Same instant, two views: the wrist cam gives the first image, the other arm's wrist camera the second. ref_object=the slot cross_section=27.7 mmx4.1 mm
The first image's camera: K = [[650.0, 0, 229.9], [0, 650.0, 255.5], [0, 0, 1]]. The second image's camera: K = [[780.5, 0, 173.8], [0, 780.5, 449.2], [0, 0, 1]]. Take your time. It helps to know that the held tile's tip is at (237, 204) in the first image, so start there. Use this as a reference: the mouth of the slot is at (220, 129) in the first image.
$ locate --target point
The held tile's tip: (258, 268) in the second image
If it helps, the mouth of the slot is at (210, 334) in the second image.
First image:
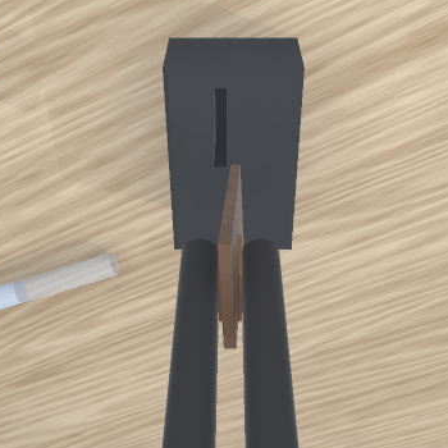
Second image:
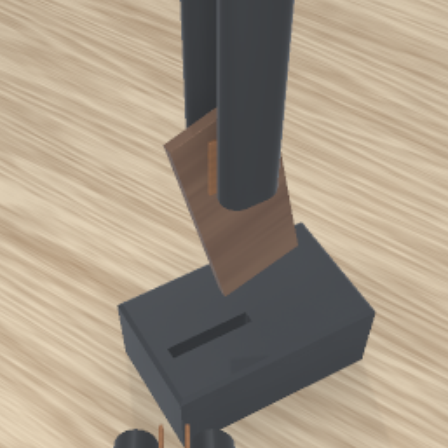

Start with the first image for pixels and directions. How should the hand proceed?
Tilt the held tile's back end 3 deg to the right and 14 deg further from the camera, pivoting on its tip. Twist it 3 deg clockwise, as seen from its back end. Shift the held tile 5.7 mm to the left and 20.1 mm nearer to the camera. Then push it straight in.
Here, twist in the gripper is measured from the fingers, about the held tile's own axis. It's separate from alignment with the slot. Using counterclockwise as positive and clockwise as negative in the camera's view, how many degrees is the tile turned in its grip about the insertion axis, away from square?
+3°
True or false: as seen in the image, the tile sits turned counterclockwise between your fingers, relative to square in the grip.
True
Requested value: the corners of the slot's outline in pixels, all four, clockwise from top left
(213, 88), (226, 88), (226, 166), (214, 166)
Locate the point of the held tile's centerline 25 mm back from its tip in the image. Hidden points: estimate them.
(234, 232)
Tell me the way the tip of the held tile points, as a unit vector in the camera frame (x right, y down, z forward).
[0.04, -0.39, 0.92]
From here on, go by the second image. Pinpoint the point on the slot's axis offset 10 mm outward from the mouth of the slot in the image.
(209, 315)
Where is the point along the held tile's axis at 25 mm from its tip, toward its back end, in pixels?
(245, 220)
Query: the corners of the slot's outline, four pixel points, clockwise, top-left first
(167, 348), (245, 312), (252, 321), (173, 358)
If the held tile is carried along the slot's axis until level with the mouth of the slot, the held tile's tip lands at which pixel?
(256, 296)
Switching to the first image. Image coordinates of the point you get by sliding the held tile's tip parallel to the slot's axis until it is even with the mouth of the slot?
(237, 182)
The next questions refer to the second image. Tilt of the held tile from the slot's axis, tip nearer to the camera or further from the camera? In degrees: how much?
Further, 10 deg
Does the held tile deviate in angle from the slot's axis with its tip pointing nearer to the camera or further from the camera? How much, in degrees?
Further, 10 deg
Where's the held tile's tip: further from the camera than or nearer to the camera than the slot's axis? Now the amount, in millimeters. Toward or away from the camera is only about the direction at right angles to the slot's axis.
Further, 15.2 mm
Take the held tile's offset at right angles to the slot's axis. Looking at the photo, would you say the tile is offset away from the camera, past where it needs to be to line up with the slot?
Yes
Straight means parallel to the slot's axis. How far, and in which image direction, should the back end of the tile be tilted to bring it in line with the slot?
11° to the right
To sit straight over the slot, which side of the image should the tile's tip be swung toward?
Left
